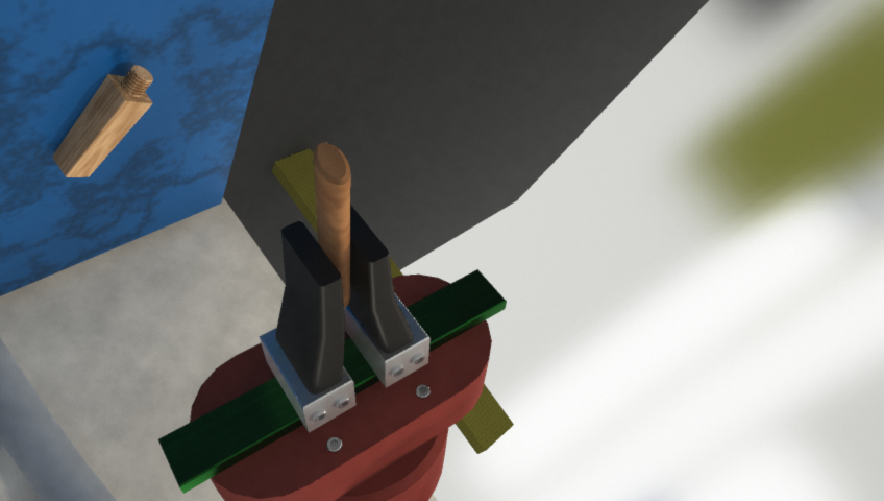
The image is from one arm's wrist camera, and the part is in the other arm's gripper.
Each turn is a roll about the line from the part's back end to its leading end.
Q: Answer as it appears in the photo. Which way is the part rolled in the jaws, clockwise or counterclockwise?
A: clockwise
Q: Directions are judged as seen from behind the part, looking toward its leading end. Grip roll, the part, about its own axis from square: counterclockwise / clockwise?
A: counterclockwise
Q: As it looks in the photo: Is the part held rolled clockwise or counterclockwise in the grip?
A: clockwise
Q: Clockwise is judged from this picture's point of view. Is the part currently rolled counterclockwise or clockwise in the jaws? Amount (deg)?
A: 8° clockwise
